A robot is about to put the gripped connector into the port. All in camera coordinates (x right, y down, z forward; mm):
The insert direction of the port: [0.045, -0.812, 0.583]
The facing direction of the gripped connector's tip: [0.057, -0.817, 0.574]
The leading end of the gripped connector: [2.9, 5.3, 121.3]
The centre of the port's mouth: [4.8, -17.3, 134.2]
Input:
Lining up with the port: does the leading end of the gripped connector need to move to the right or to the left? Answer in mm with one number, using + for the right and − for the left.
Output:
1
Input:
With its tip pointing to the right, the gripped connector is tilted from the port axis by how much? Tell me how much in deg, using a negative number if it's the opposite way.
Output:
1
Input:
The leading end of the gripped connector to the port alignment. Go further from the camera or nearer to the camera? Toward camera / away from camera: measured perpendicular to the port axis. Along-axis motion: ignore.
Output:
Nearer
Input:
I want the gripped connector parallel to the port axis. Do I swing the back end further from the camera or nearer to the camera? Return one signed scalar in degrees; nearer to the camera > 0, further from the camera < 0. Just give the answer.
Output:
1
